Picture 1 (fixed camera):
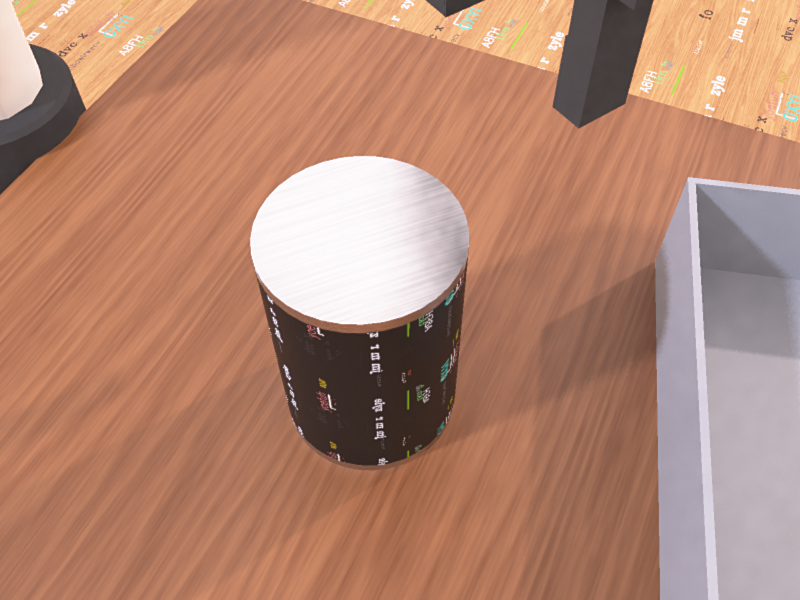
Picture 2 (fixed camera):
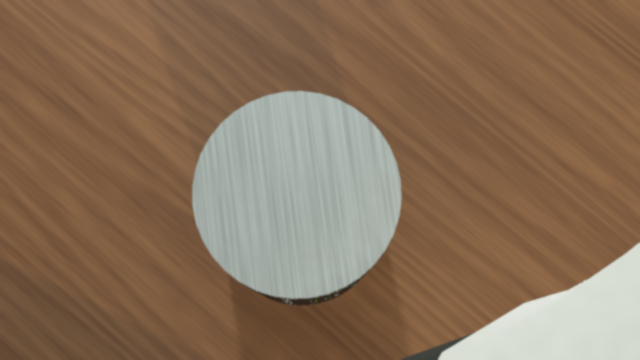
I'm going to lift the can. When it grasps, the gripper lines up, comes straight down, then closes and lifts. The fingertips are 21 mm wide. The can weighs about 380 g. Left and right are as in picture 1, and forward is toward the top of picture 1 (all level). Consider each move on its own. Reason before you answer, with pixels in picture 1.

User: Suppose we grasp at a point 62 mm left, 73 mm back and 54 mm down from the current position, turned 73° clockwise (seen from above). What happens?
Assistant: Open fingertips: (291, 361) and (398, 253)
Their height above the table: 81 mm
Way in: a finger hits the can at (375, 189).
Answer: A finger hits the can on the way in.

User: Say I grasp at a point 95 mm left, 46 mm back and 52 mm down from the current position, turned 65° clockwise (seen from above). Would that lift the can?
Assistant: Open fingertips: (213, 298) and (307, 191)
Their height above the table: 84 mm
Way in: clear.
The fingers overlap it by 26 mm from their tips.
They meet a corner or a slope.
That's too steep for friction to hold.
Answer: No
